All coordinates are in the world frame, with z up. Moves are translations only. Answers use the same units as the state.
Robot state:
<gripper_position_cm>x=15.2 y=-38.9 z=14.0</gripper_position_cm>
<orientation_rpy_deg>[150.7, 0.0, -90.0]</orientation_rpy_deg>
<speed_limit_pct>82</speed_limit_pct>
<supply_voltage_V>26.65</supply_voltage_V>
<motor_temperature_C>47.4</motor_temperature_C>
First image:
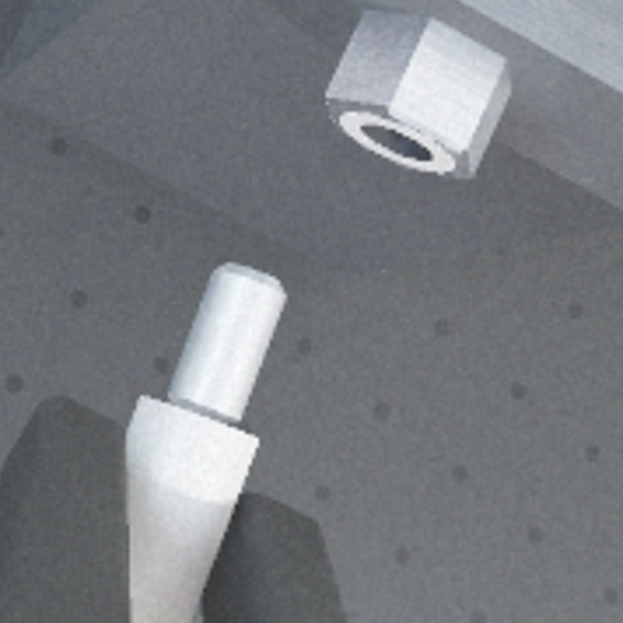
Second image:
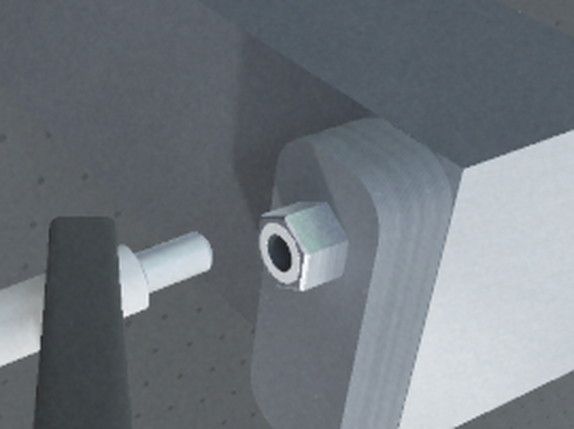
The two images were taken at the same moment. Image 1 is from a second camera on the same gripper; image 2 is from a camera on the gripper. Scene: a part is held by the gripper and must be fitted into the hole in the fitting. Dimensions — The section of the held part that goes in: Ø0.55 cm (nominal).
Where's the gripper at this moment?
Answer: x=15.2 y=-38.9 z=14.0
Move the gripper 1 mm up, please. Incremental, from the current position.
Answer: x=0.0 y=0.0 z=0.1
